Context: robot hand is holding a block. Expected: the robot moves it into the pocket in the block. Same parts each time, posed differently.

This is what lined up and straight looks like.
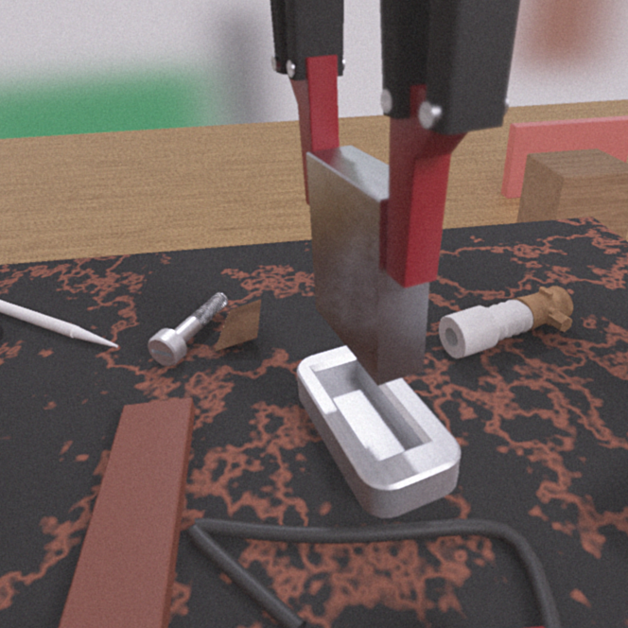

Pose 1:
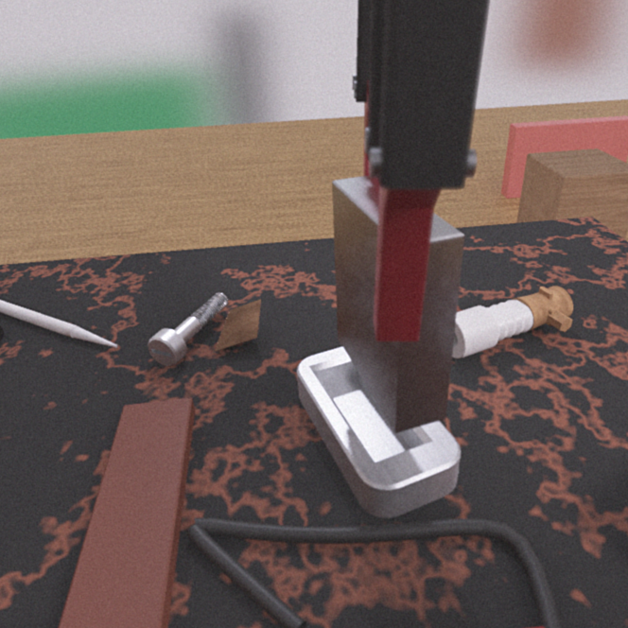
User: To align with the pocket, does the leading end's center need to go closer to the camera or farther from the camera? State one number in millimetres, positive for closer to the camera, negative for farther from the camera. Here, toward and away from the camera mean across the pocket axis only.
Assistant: -13.0
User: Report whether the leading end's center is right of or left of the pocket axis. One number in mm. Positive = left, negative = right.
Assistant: -6.9
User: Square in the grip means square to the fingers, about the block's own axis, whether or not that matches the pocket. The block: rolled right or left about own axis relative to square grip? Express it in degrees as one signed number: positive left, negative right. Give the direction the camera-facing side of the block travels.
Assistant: -18.7
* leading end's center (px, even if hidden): [386, 376]
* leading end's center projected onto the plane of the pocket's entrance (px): [384, 427]

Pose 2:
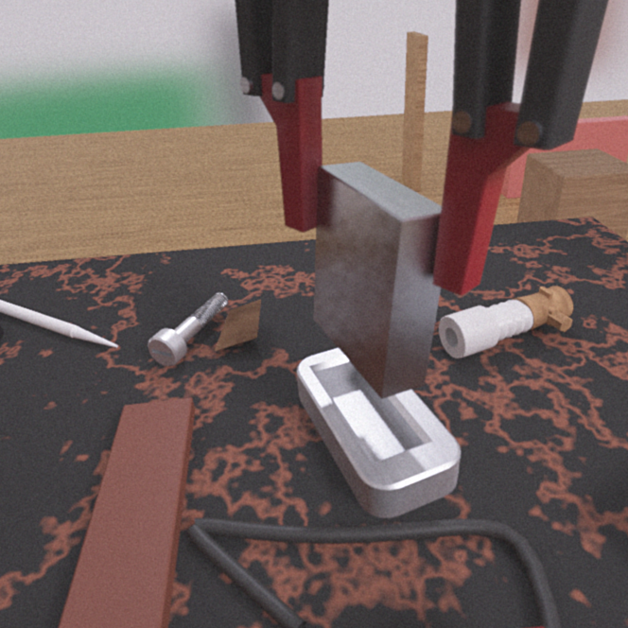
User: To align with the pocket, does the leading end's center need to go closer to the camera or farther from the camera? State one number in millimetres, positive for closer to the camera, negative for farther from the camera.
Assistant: +0.1
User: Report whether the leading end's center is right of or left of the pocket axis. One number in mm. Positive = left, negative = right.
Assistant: +0.1
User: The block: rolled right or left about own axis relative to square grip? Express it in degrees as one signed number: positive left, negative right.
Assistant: +19.5
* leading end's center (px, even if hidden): [364, 350]
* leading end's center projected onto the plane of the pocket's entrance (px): [364, 399]

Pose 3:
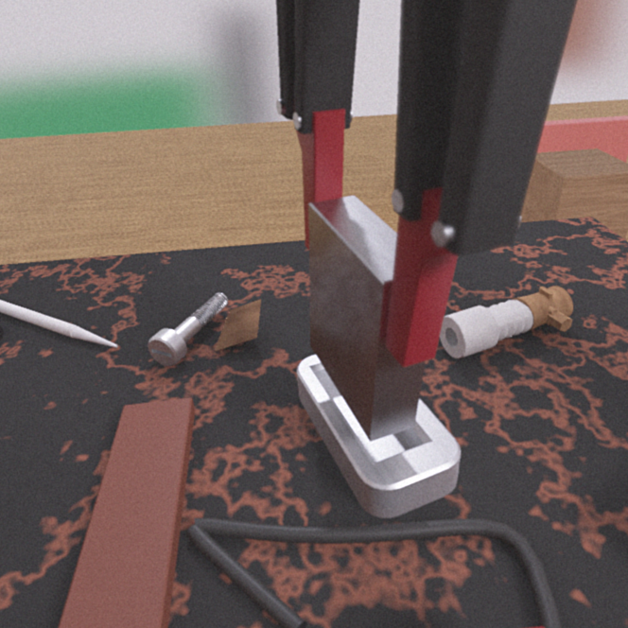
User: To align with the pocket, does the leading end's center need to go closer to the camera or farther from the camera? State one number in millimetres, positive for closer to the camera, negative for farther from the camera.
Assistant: -6.2
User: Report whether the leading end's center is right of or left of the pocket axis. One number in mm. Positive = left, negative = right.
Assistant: +2.3
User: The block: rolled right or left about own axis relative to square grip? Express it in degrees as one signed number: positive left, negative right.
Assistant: 0.0
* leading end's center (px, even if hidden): [357, 384]
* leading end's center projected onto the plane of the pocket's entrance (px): [358, 412]

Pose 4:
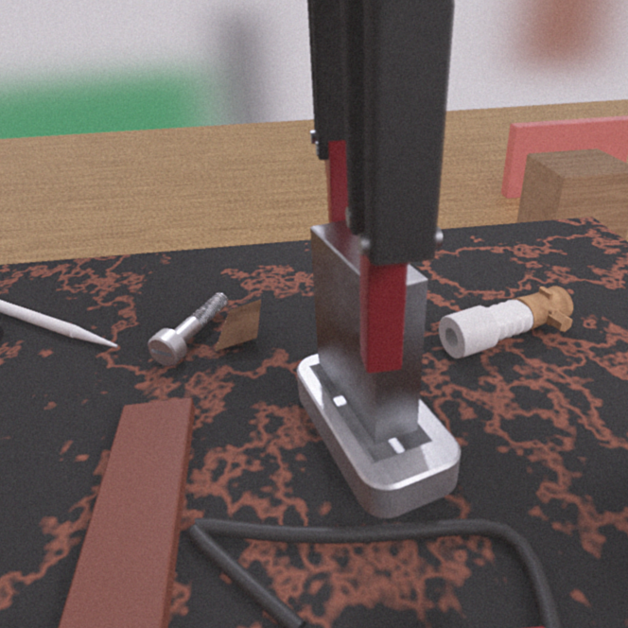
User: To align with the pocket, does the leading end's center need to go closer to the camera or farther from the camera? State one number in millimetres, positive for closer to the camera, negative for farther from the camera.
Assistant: +1.1
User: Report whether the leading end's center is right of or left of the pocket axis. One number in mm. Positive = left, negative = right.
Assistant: +0.4
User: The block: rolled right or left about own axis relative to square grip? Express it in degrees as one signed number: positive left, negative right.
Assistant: -15.3
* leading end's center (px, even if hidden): [363, 393]
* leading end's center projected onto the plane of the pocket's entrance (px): [363, 397]

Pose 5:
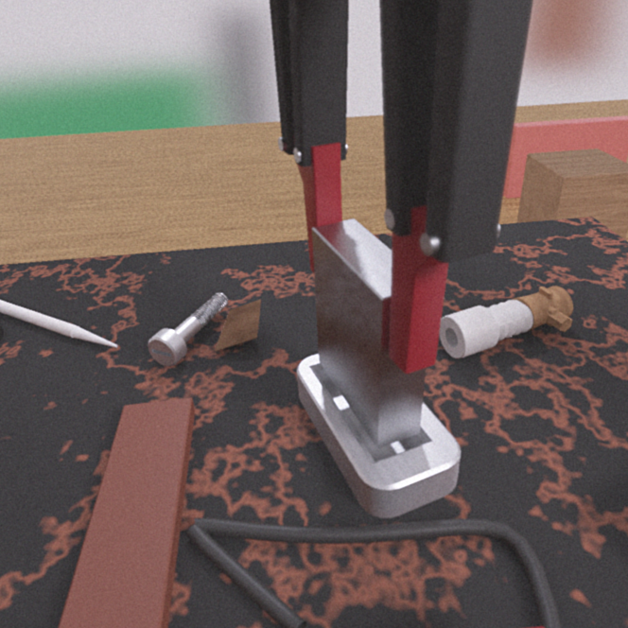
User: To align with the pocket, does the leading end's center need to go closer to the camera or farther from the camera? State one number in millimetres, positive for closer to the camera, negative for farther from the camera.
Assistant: -0.1
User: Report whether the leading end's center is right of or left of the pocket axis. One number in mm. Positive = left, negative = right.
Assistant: -0.1
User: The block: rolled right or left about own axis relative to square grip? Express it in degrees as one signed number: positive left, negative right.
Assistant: 0.0
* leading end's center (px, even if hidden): [365, 395]
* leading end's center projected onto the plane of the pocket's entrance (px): [365, 400]

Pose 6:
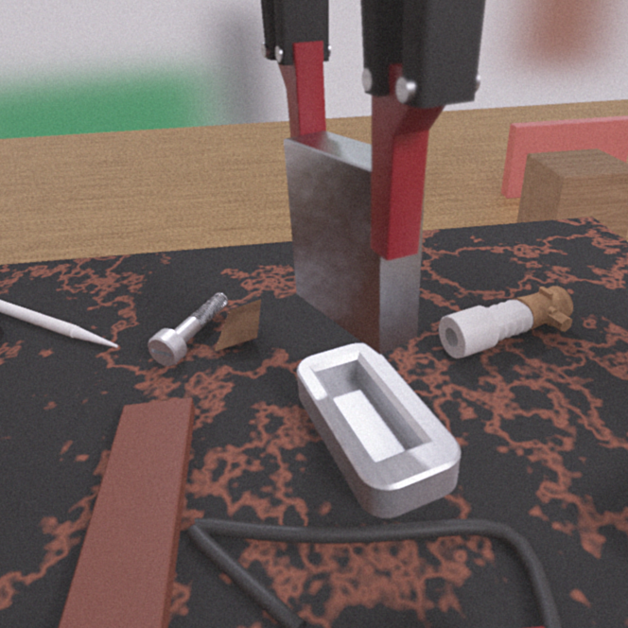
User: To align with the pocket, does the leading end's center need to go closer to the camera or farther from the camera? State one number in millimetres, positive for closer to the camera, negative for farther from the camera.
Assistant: +9.5
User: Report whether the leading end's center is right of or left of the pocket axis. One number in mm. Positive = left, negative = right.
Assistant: +4.0
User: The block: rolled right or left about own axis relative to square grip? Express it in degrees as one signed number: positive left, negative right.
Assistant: -11.7
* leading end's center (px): [352, 314]
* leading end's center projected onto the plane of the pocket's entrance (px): [353, 382]

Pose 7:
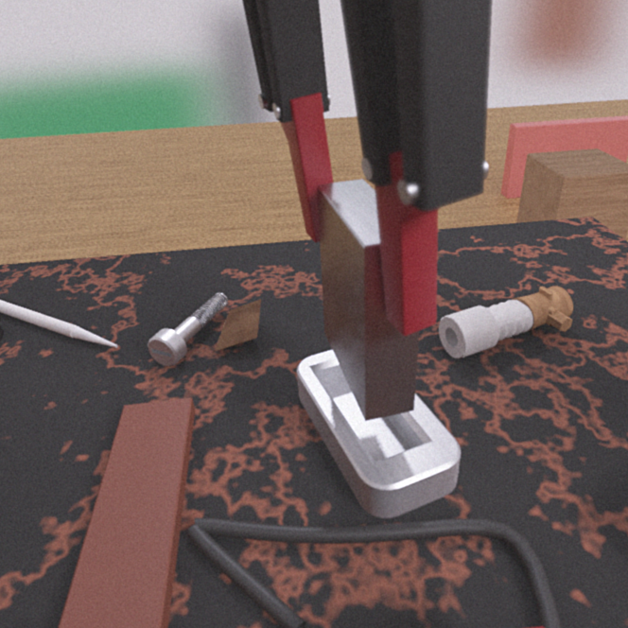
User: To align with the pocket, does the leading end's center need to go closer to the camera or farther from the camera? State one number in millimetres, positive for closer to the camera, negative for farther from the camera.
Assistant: -4.0
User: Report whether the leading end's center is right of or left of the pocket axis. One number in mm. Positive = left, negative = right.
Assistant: 0.0
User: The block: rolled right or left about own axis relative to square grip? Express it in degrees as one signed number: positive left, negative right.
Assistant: +8.3
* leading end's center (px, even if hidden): [364, 369]
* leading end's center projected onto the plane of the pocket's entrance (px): [365, 407]
